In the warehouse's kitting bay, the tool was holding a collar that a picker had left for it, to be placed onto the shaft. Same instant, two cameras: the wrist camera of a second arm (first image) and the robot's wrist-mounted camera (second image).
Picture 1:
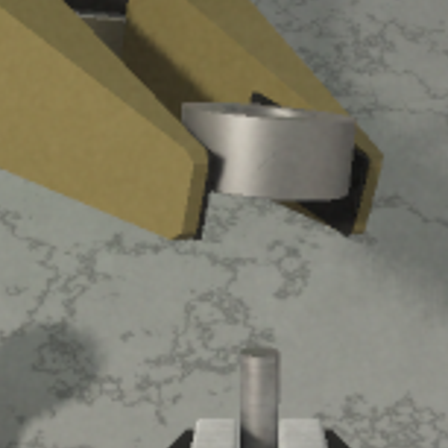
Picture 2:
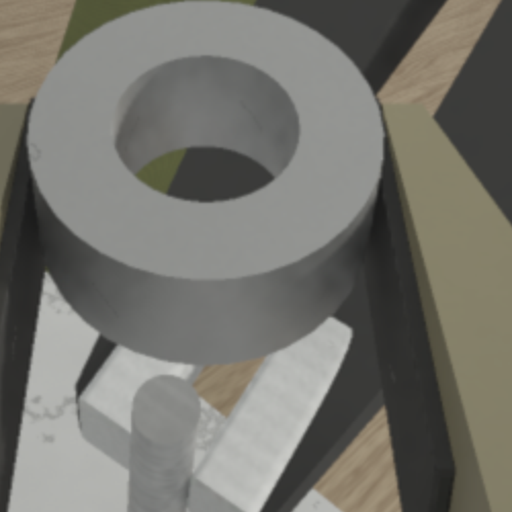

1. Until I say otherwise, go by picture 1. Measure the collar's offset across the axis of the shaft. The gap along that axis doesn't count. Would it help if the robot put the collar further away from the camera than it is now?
Yes
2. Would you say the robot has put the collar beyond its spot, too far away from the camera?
No
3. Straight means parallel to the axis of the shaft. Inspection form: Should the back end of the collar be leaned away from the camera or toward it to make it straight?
The back end should be leaned 2° away from the camera.
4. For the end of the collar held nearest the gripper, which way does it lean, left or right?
right
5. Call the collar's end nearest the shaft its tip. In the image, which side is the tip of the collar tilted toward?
Left
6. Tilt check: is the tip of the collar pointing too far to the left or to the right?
left
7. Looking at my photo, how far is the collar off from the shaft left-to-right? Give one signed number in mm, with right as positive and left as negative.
+0.7 mm
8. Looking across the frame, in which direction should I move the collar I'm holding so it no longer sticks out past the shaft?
To the left.
